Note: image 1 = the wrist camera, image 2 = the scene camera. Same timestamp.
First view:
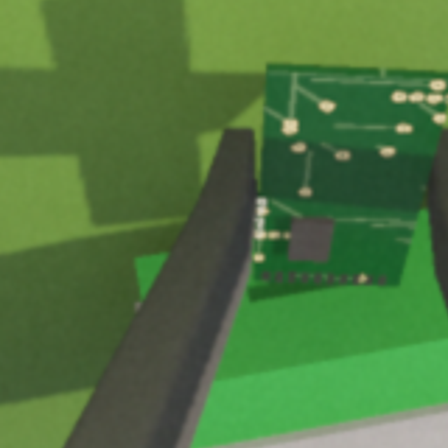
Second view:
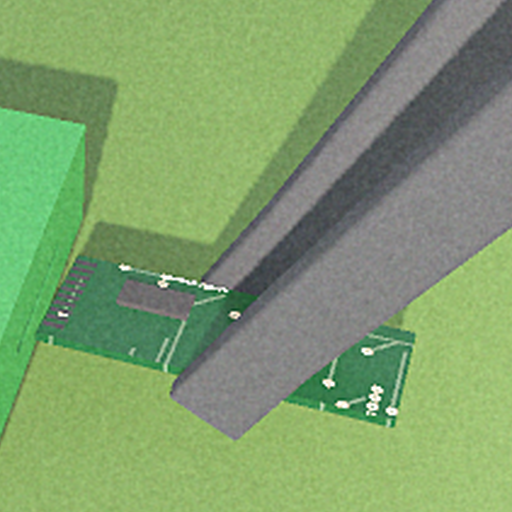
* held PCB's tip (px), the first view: (326, 280)
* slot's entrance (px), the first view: (324, 280)
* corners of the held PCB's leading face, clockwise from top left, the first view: (253, 272), (398, 278), (398, 287), (252, 282)
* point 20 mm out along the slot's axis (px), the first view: (327, 218)
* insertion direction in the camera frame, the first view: [-0.04, 0.51, 0.86]
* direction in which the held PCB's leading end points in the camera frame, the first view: [-0.08, 0.49, 0.87]
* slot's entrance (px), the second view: (38, 297)
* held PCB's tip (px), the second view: (56, 295)
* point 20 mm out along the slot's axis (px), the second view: (155, 324)
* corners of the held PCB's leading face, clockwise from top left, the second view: (77, 254), (77, 262), (34, 339), (35, 332)
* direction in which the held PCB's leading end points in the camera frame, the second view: [-0.94, -0.21, 0.25]
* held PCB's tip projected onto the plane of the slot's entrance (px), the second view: (38, 291)
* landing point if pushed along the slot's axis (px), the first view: (325, 289)

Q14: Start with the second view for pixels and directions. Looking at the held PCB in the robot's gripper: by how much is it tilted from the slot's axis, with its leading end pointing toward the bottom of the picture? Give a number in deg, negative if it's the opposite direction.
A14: -0.8

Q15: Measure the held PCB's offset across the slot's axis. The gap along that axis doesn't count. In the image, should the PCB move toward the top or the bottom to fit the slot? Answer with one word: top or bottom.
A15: bottom

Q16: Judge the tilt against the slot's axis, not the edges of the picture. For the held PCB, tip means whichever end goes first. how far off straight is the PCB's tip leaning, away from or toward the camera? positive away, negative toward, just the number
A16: +2.7°

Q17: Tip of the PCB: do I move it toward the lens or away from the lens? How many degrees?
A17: Toward the lens, 2.7°

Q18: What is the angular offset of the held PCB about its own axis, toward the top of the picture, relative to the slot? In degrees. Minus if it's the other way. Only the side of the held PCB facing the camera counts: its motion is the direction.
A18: 12.2

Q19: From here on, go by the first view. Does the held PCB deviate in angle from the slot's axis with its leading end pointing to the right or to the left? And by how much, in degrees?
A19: 2.7° left

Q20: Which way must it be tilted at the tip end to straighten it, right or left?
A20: right
